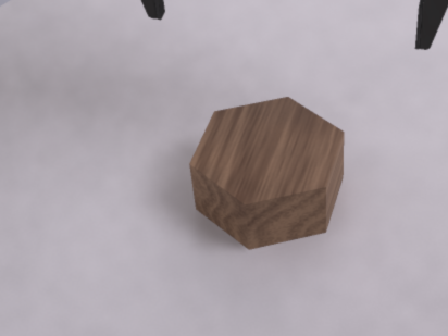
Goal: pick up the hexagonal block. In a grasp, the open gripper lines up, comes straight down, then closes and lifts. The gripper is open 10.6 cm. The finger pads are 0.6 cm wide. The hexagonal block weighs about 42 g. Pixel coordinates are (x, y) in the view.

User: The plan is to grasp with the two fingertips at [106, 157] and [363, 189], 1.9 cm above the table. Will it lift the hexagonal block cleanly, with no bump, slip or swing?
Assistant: Yes.
